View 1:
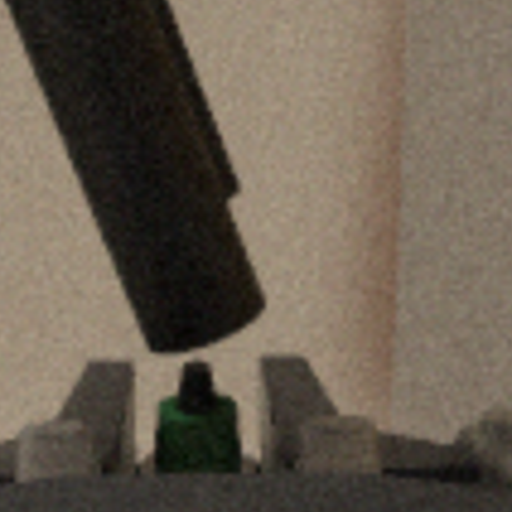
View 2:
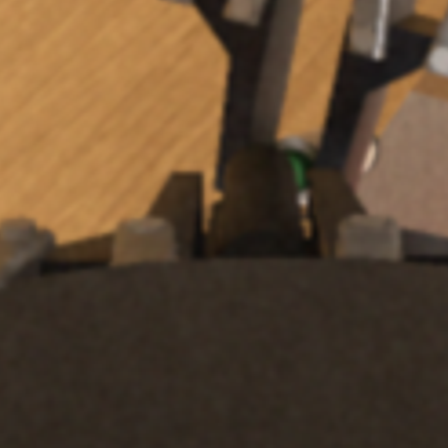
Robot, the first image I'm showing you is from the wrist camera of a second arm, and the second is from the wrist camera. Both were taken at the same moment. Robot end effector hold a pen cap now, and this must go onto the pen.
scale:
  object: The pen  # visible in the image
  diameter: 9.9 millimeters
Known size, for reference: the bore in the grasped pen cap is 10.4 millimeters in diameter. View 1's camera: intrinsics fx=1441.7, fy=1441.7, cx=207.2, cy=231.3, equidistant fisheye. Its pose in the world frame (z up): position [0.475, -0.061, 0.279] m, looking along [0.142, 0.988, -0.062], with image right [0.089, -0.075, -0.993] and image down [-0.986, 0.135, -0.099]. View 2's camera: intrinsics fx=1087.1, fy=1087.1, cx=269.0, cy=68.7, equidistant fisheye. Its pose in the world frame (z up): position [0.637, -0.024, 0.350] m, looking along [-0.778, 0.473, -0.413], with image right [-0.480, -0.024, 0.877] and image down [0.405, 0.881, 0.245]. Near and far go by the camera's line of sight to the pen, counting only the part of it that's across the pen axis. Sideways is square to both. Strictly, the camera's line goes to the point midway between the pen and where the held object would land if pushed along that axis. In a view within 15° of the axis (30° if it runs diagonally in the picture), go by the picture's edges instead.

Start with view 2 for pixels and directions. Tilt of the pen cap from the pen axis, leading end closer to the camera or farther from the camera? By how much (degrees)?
farther, 15°

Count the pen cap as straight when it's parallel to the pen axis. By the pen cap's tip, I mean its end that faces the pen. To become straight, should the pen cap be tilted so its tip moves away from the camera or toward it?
It should be tilted so its tip moves toward the camera.

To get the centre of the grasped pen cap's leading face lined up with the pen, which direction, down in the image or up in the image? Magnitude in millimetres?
down, 1 mm

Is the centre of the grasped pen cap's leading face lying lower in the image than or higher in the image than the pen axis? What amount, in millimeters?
higher, 1 mm

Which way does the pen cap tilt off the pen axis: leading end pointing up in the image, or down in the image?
up

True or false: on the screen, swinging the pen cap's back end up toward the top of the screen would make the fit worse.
False
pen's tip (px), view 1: (196, 365)
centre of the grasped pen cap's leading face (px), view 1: (207, 326)
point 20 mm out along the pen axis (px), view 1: (192, 186)
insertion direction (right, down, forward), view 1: [0.02, 0.96, 0.30]
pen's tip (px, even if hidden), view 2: (273, 178)
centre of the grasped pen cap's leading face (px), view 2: (260, 176)
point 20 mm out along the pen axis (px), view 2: (239, 192)
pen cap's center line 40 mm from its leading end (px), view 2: (262, 240)
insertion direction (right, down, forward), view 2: [0.31, -0.03, 0.95]
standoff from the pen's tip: 5 mm
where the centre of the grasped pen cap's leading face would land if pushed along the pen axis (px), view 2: (268, 173)
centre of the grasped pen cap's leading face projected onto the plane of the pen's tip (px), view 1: (208, 367)
